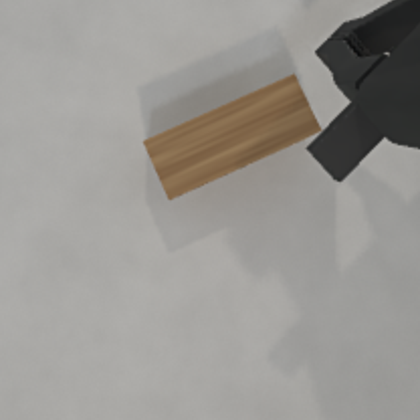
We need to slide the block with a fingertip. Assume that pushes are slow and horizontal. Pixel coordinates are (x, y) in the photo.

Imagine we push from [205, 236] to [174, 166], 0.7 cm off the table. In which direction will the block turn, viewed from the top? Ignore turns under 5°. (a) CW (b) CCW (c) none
a
